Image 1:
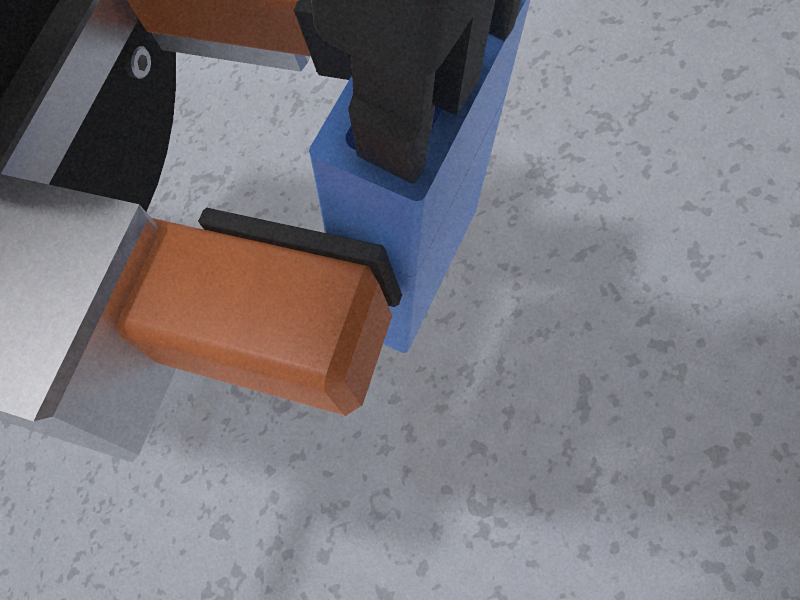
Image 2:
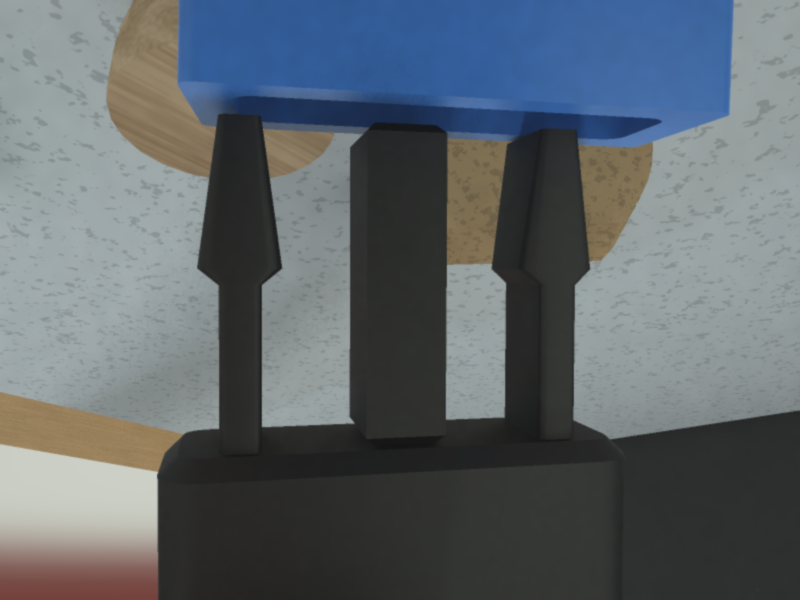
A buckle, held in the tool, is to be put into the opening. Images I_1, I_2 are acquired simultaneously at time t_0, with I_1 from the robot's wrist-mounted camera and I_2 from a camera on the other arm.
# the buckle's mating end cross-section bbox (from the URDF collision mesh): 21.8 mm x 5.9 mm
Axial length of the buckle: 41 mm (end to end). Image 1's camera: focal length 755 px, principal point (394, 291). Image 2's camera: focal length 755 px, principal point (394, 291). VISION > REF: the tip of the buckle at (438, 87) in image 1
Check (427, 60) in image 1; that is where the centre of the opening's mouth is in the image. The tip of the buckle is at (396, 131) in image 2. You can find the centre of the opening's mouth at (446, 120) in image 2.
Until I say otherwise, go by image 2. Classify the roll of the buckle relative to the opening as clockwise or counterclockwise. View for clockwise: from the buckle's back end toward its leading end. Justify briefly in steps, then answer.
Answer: Across its leading end, its midline runs from (218, 124) to (557, 138)
Matched to the opening, that would run from (219, 126) to (562, 136)
So it's rolled about 4° clockwise
=> clockwise
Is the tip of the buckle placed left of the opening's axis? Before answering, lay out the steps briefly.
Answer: Leading end at (396, 131), opening at (446, 120)
Gap along the axis ≈ 0.4 mm
Pushed straight in, it lands at (396, 125)
Its miss has a component of 49.6 px left
Scale that way ≈ 18.03 px/mm
Offset = 49.6 / 18.03 = 2.8 mm
=> yes
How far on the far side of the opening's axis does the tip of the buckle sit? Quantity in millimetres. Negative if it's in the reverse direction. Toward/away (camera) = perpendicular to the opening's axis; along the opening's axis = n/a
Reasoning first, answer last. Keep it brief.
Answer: Image 2: leading end at (396, 131), opening at (446, 120)
Image 1: leading end at (438, 87), opening at (427, 60)
Let g be the gap along the axis, d the offset away from image 2's camera, and s the offset to the right in image 2
s ≈ -2.8 mm
In image 2 it looks 0.7 mm out along the axis: 0.98 g + 0.19 d + 0.01 s = 0.7
In image 1 it looks 1.1 mm across the axis (right is positive): 0.98 d + 0.19 s = 1.1
Solving: g = 0.4 mm, d = 1.7 mm
=> 1.7
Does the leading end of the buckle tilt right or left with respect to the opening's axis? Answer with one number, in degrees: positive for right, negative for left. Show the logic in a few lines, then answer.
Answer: Leading end at (396, 131)
20 mm back along its center line: (394, 481)
If it were straight, that would be at (387, 481)
The difference has a component of 7.5 px right
At about 17.38 px/mm, that's 7.5 / 17.38 = 0.4 mm
Its back end leans asin(0.4 / 20) = 1° that way, so its leading end points left
=> -1
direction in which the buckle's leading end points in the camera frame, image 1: [-0.02, 0.35, 0.94]
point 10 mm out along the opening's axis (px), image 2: (441, 304)
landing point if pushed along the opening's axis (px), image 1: (437, 89)
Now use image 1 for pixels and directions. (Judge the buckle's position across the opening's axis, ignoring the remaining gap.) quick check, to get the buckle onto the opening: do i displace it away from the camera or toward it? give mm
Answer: away from the camera, 3.0 mm
